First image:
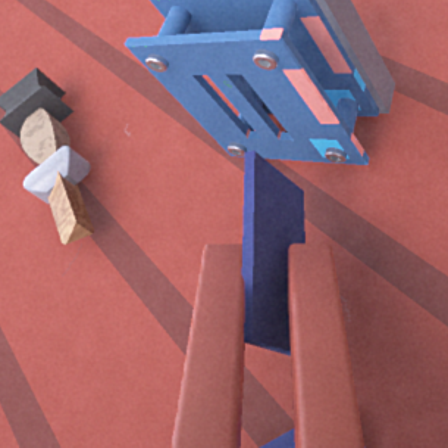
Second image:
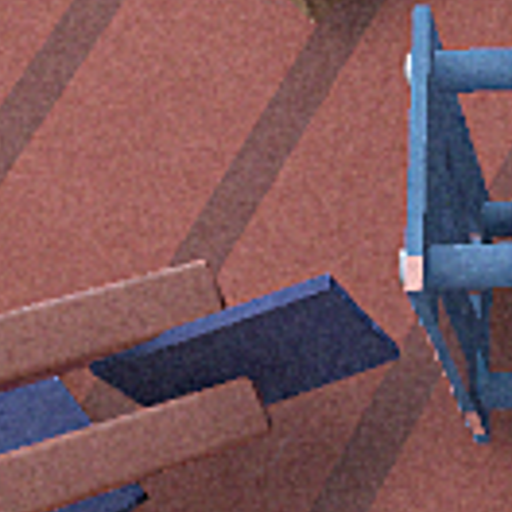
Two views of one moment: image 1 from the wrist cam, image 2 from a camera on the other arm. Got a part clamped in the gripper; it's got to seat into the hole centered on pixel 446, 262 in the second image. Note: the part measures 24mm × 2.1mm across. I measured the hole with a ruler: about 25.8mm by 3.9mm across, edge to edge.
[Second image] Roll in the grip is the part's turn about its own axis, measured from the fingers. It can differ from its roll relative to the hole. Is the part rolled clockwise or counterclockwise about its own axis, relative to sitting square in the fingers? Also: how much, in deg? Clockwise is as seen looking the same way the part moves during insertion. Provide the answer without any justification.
counterclockwise, 26 degrees
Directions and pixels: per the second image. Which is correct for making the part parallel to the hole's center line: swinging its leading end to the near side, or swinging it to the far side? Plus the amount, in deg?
far side, 1 degree
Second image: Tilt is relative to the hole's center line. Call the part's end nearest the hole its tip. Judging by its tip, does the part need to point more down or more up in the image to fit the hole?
down
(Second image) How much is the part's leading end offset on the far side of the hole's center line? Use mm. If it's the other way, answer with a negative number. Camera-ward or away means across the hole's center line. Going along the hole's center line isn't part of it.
3.0
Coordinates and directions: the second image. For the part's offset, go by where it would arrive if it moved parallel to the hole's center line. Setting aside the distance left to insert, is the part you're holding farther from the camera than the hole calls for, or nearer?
Farther
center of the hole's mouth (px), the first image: (261, 109)
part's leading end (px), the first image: (276, 172)
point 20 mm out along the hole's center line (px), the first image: (231, 197)
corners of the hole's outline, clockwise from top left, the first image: (225, 74), (241, 74), (294, 140), (279, 139)
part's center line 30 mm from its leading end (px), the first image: (277, 337)
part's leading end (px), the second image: (367, 317)
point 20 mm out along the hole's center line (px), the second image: (289, 269)
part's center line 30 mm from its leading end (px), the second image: (152, 394)
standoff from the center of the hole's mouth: 11.3 mm
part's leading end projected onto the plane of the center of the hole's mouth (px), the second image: (454, 313)
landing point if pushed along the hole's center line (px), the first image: (290, 123)
